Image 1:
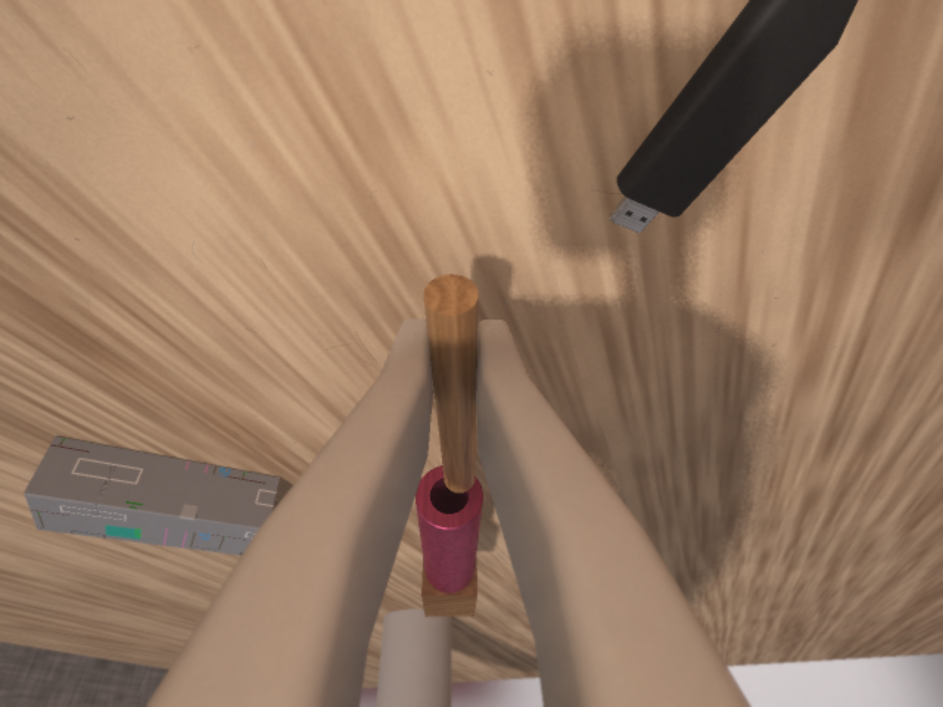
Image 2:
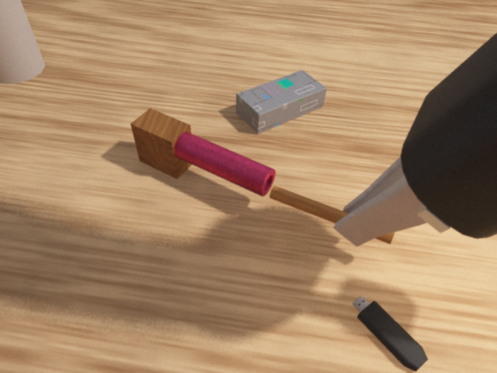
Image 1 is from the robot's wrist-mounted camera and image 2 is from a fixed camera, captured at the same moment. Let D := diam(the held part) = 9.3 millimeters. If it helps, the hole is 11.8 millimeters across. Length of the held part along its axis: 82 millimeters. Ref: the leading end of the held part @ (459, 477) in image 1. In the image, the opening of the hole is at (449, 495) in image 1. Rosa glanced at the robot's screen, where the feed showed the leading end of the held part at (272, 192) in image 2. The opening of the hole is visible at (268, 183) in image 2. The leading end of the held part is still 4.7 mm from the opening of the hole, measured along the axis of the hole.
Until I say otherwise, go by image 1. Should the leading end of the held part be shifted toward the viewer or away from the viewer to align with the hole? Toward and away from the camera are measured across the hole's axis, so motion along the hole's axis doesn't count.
Toward

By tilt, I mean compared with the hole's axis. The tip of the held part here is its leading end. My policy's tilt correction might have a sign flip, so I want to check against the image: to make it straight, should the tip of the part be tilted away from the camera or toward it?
The tip should be tilted toward the camera.

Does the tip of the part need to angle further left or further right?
Further left

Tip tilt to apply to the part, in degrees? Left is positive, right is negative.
+2°

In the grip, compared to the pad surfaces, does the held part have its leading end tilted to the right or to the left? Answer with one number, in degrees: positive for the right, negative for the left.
+2

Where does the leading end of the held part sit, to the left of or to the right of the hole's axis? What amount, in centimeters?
0.3 cm right
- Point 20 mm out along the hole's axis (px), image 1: (449, 465)
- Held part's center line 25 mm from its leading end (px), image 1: (457, 441)
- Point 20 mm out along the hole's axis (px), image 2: (295, 194)
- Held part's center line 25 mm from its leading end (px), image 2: (306, 204)
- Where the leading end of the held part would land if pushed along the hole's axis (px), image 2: (266, 189)
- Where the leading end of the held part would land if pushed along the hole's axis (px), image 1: (459, 484)

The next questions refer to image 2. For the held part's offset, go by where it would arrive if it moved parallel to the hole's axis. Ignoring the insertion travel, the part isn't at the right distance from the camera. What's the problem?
It's too far from the camera.

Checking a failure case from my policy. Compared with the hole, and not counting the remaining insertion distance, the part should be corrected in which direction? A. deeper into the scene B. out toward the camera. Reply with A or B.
B
